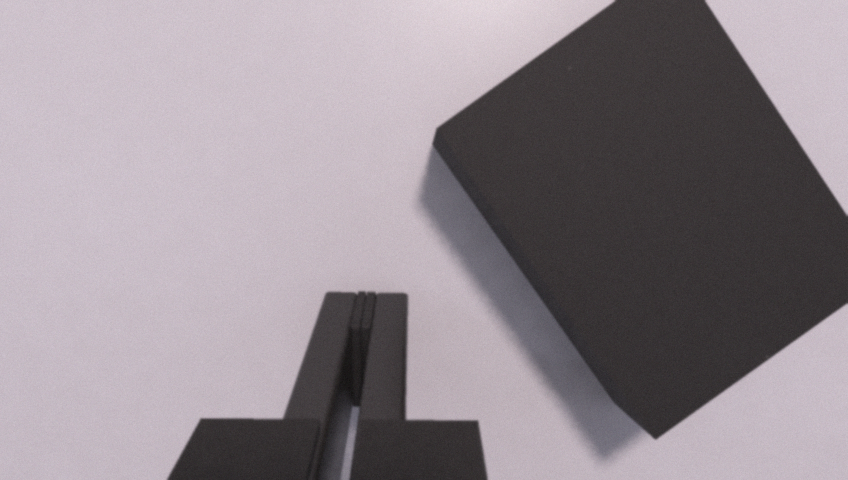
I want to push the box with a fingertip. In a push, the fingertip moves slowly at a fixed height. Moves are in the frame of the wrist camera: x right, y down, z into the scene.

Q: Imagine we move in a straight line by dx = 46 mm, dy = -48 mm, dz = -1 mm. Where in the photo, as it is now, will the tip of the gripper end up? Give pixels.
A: (557, 133)

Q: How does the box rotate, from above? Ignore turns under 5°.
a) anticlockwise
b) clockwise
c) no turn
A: b

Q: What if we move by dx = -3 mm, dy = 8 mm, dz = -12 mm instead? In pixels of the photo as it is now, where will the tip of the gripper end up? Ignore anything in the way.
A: (347, 376)

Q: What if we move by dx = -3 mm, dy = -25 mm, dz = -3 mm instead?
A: (351, 227)

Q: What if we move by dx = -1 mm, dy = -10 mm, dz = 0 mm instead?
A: (364, 287)

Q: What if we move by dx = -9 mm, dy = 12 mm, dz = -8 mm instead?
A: (326, 389)
